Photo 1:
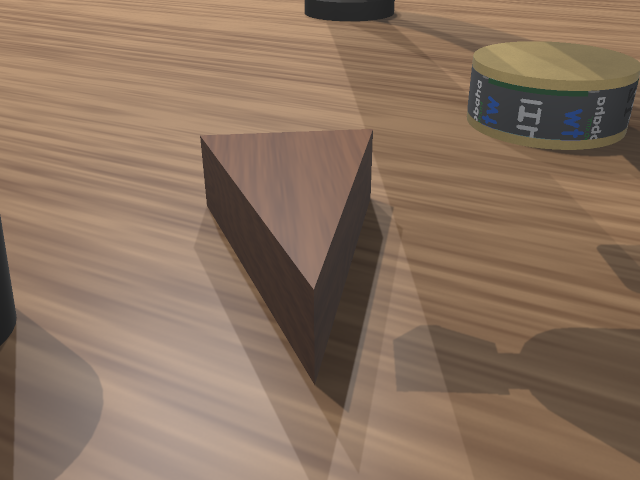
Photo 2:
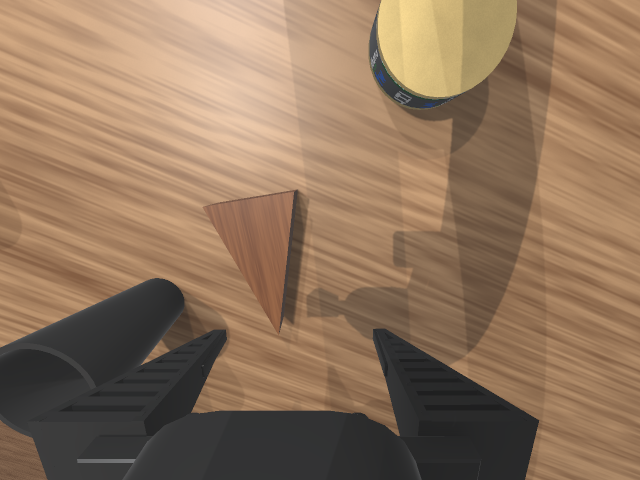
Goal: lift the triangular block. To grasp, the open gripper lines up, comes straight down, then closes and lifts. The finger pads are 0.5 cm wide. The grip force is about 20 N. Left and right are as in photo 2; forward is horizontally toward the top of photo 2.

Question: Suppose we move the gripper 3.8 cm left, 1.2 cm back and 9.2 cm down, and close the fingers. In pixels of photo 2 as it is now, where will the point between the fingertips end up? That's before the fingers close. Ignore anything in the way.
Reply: (260, 277)

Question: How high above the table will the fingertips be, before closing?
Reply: 3.6 cm

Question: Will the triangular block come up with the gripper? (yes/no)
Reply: no

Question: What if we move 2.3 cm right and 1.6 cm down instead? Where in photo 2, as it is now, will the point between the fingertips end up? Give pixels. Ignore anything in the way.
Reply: (350, 314)

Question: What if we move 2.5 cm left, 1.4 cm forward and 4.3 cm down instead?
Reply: (260, 267)
